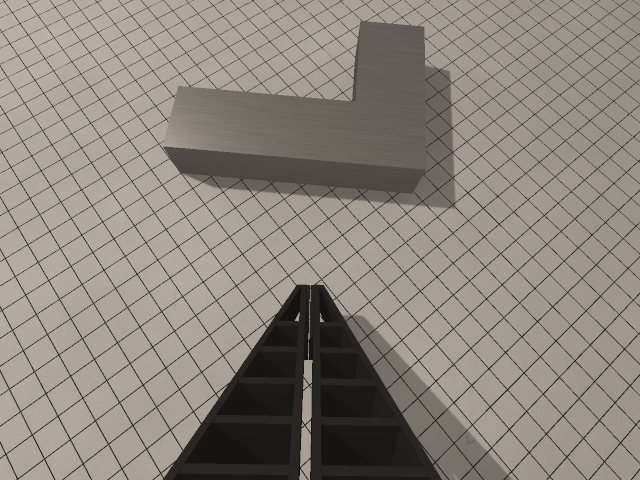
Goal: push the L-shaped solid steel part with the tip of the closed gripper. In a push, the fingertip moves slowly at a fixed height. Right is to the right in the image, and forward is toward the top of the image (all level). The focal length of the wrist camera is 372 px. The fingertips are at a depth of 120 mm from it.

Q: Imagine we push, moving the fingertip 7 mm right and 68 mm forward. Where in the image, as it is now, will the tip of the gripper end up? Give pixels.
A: (328, 119)

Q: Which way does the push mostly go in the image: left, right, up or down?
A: up

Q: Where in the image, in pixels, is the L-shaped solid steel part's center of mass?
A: (326, 121)

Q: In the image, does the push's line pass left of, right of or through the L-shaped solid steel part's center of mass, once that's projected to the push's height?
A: Through it

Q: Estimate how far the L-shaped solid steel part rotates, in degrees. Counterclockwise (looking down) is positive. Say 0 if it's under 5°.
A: 0
